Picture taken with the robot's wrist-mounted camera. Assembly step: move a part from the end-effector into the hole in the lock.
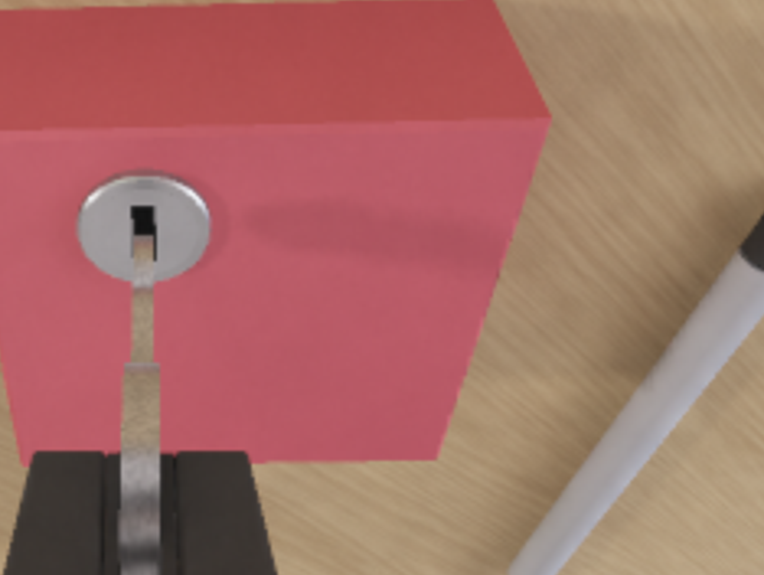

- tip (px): [144, 242]
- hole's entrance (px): [144, 233]
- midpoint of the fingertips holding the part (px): [140, 507]
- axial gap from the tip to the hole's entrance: 6 mm
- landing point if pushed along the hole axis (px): [143, 212]
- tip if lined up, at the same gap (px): [144, 264]
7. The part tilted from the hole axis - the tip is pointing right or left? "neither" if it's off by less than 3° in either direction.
neither
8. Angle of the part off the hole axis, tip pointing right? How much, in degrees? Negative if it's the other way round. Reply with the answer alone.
1
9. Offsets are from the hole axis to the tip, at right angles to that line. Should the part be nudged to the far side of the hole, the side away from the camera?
Yes
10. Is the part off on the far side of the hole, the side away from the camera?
No
